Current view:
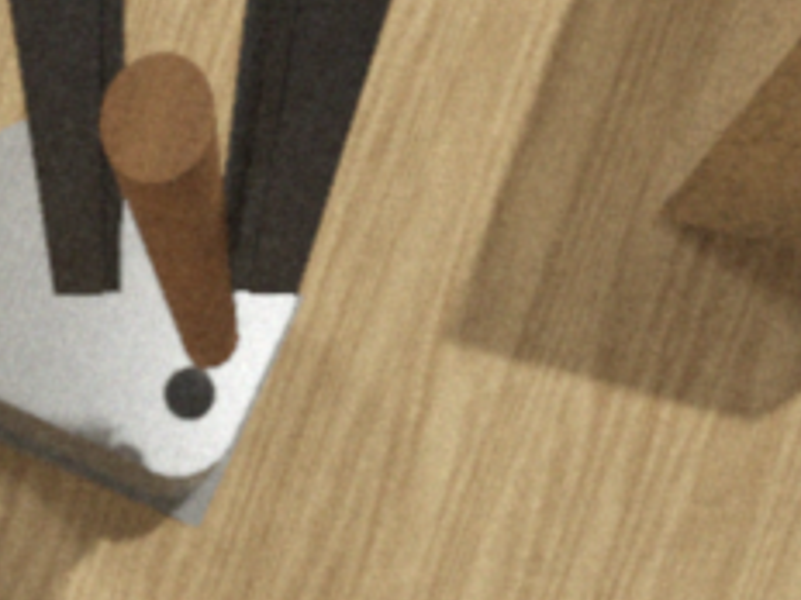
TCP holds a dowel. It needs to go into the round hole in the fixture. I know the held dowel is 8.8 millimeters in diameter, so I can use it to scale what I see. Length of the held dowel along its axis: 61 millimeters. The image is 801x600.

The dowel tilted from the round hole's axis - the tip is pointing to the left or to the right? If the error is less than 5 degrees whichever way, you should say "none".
Right
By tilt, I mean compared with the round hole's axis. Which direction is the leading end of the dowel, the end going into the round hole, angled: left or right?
right
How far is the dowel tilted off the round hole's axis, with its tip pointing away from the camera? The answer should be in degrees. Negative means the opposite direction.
9.4
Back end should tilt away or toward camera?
away
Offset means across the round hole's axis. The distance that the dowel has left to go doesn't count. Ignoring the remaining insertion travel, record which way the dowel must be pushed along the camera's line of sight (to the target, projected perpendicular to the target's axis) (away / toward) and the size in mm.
Away, 1.6 mm
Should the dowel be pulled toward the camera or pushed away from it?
pushed
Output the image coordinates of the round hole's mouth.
(190, 394)
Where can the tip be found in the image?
(211, 339)
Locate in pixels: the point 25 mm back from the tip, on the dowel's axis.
(197, 281)
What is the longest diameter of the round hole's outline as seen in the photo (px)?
54 px
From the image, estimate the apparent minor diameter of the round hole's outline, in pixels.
52 px
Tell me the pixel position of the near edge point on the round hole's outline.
(182, 419)
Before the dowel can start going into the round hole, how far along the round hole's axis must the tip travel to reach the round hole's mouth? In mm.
30.0 mm
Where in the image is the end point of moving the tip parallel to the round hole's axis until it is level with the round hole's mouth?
(191, 403)
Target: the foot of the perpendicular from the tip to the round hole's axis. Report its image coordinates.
(209, 327)
